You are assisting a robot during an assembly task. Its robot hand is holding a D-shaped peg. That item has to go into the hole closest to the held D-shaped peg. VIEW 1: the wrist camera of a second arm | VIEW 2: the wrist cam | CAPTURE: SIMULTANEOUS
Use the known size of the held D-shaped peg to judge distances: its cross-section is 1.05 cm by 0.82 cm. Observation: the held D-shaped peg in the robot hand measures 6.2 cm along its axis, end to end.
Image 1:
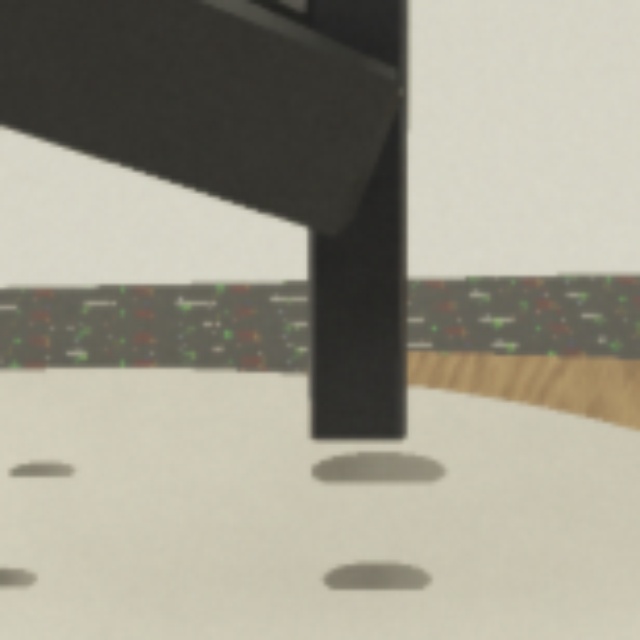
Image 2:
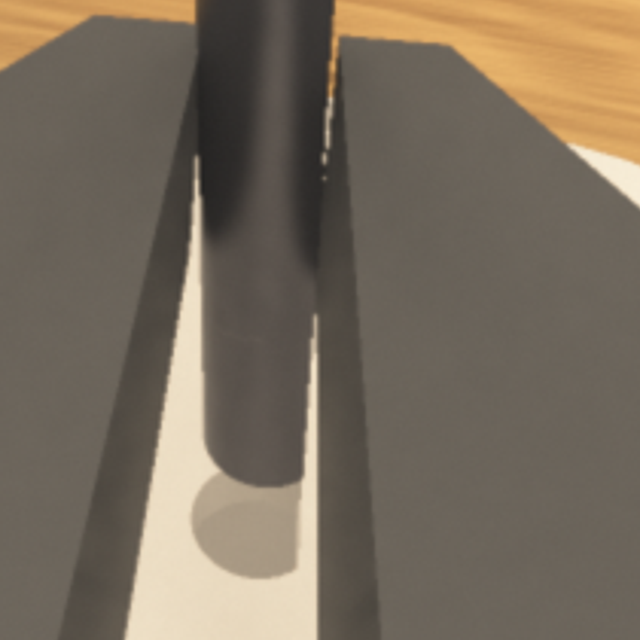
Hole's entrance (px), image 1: (377, 579)
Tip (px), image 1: (357, 435)
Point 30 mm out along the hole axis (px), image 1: (376, 303)
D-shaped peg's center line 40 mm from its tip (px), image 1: (356, 43)
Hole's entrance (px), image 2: (258, 518)
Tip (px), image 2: (268, 432)
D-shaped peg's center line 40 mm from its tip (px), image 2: (282, 47)
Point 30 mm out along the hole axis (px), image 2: (280, 299)
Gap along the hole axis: 16 mm
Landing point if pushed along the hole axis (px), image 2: (257, 539)
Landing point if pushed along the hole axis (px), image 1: (358, 579)
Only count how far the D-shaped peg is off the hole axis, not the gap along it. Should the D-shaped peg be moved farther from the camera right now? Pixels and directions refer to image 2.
Yes
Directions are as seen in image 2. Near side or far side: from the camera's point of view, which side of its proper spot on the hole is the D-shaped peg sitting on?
Near side
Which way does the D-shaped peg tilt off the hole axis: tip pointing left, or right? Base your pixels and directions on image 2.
Right
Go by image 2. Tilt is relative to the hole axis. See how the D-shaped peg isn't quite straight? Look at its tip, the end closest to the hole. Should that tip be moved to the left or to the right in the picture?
Left
